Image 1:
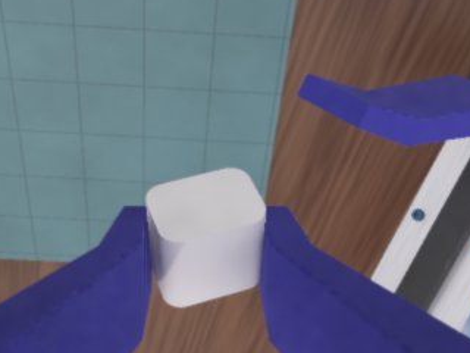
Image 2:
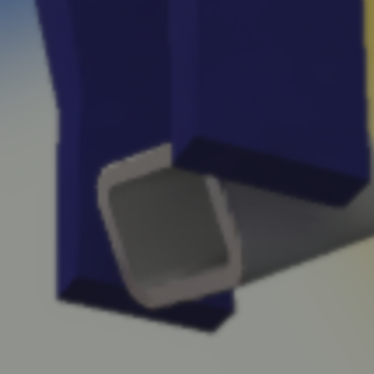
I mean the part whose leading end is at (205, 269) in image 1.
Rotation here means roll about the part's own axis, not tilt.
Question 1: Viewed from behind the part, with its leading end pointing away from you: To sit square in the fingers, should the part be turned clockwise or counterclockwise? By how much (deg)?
19° clockwise
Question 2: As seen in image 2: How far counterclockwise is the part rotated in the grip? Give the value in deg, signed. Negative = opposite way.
-19
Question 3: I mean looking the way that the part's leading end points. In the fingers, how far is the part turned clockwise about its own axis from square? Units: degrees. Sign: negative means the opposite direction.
-19
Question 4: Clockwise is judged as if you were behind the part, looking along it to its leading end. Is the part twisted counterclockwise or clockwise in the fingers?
Counterclockwise
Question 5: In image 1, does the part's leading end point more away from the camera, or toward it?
Away
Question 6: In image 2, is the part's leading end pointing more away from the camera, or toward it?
Toward
